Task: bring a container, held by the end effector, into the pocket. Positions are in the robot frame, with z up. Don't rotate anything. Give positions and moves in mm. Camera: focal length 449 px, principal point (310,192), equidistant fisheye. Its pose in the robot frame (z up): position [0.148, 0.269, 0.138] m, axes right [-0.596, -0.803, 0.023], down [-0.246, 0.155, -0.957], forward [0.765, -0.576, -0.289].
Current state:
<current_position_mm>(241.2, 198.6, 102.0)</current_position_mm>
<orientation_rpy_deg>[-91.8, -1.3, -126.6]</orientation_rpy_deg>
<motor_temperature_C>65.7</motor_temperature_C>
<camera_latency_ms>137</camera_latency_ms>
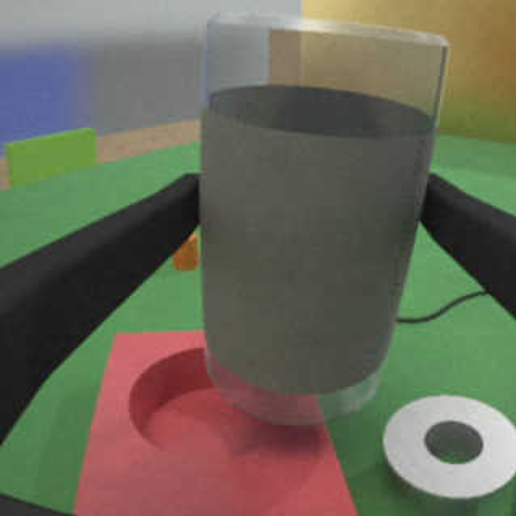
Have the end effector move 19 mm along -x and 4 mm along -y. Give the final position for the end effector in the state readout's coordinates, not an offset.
(222.2, 194.6, 102.0)
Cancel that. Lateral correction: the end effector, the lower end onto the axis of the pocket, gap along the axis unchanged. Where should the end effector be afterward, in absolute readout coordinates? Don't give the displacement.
(261.2, 220.4, 102.0)
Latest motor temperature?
65.7 C
